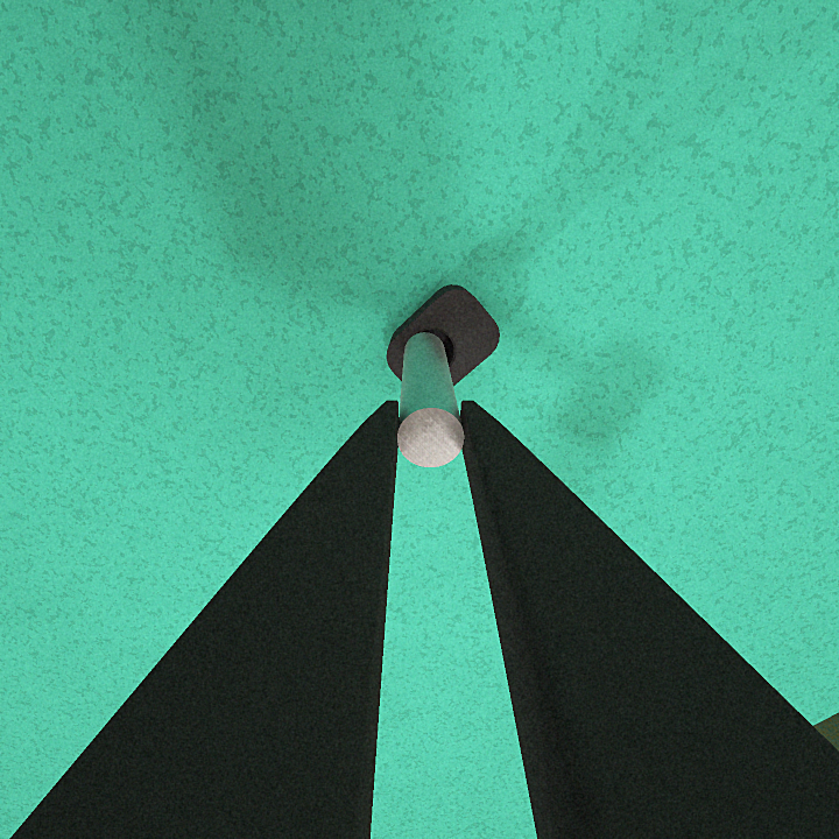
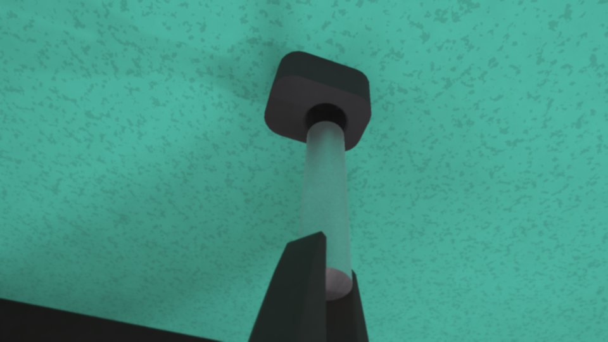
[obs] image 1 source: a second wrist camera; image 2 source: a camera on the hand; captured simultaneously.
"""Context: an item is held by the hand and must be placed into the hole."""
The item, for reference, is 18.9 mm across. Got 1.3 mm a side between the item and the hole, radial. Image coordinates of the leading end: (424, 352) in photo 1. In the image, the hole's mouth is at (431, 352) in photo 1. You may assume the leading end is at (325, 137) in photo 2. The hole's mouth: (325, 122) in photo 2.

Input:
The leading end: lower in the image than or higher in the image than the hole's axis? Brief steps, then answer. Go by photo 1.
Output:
Leading end at (424, 352), hole at (431, 352)
Gap along the axis ≈ 7.6 mm
Pushed straight in, it lands at (424, 349)
Its miss has a component of 3.2 px up in the image
Scale that way ≈ 2.06 px/mm
Offset = 3.2 / 2.06 = 1.6 mm
So: higher

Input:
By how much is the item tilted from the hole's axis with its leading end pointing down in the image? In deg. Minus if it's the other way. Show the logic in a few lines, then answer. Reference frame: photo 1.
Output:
Leading end at (424, 352)
50 mm back along its center line: (427, 391)
If it were straight, that would be at (425, 383)
The difference has a component of 7.7 px down in the image
At about 2.68 px/mm, that's 7.7 / 2.68 = 2.9 mm
Its back end leans asin(2.9 / 50) = 3° that way, so its leading end points up in the image
So: -3

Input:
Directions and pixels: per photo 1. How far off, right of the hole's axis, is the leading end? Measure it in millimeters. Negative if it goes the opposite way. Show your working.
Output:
Leading end at (424, 352), hole at (431, 352)
Gap along the axis ≈ 7.6 mm
Pushed straight in, it lands at (424, 349)
Its miss has a component of 7.5 px left
Scale that way ≈ 2.08 px/mm
Offset = 7.5 / 2.08 = 3.6 mm
So: -3.6

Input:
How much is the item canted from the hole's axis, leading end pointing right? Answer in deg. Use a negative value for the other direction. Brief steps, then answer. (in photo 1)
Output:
Leading end at (424, 352)
50 mm back along its center line: (427, 391)
If it were straight, that would be at (425, 383)
The difference has a component of 1.5 px right
At about 2.79 px/mm, that's 1.5 / 2.79 = 0.5 mm
Its back end leans asin(0.5 / 50) = 1° that way, so its leading end points left
So: -1
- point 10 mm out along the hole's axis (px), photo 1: (432, 357)
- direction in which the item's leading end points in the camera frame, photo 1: [0.00, -0.43, 0.90]
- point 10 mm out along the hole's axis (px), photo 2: (324, 133)
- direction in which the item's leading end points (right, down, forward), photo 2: [0.05, -0.63, 0.78]
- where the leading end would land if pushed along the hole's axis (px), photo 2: (326, 128)

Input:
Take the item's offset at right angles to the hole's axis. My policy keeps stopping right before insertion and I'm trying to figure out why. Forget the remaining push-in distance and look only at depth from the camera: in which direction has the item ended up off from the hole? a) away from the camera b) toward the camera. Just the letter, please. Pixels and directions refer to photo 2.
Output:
a

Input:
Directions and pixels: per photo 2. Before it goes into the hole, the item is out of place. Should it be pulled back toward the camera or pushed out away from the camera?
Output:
Pulled back
